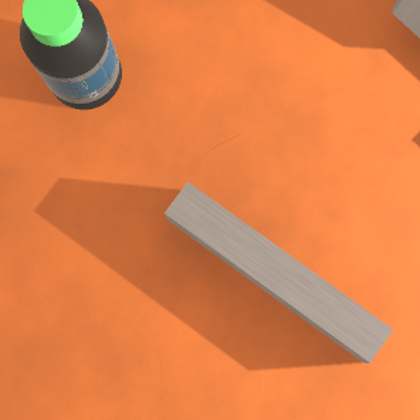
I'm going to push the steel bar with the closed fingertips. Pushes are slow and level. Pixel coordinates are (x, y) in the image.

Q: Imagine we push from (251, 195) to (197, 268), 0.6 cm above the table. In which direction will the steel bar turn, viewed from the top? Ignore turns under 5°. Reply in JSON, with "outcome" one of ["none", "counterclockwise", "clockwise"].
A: {"outcome": "counterclockwise"}
